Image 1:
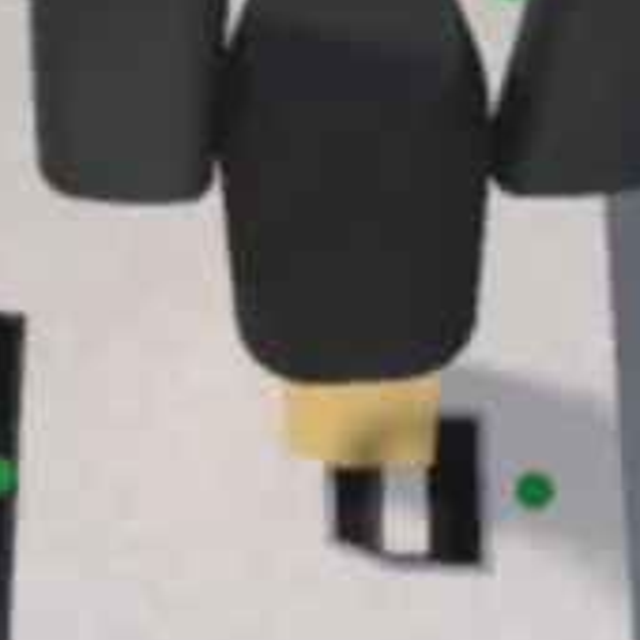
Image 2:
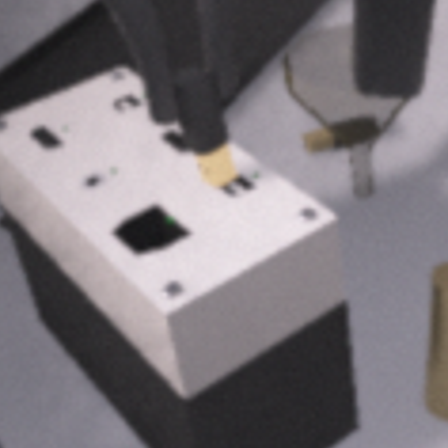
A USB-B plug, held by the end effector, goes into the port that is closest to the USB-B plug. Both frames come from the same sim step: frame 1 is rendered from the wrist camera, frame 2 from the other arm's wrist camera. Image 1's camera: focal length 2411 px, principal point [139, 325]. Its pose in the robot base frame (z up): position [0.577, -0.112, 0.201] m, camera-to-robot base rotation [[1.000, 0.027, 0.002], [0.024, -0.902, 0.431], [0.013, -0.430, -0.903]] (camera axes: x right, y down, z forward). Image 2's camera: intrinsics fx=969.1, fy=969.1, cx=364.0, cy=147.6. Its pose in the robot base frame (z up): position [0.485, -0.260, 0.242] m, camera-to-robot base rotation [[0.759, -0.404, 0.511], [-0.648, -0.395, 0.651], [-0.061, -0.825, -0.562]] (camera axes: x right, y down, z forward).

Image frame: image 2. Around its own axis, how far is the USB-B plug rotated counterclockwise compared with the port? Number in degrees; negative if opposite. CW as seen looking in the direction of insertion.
+3
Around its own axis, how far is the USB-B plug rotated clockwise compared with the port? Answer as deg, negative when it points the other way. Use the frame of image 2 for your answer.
-3
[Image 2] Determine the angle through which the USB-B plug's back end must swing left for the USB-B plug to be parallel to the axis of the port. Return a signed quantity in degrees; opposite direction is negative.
-6
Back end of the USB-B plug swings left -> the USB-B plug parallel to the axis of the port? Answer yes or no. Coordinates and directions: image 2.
No
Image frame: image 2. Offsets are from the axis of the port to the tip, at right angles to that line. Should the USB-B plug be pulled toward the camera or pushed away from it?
pulled
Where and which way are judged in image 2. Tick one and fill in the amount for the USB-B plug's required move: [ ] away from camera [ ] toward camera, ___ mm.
Toward camera, 2.3 mm
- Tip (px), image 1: [355, 398]
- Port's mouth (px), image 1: [406, 488]
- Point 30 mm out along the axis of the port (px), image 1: [491, 216]
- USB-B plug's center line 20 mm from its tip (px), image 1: [353, 204]
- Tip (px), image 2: [218, 178]
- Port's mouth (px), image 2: [236, 186]
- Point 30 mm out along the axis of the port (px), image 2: [221, 93]
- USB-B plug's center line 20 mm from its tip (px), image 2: [200, 119]
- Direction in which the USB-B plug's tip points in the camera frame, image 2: [0.15, 0.79, 0.59]
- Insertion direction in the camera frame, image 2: [0.06, 0.83, 0.56]
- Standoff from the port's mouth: 0.21 cm
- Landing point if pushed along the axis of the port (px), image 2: [220, 184]
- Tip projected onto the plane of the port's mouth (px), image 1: [351, 415]
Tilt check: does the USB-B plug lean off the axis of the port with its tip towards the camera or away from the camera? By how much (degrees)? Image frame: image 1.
0°
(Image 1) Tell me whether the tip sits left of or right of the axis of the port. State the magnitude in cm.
0.38 cm left
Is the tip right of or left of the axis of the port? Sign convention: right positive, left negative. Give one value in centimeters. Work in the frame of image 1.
-0.38
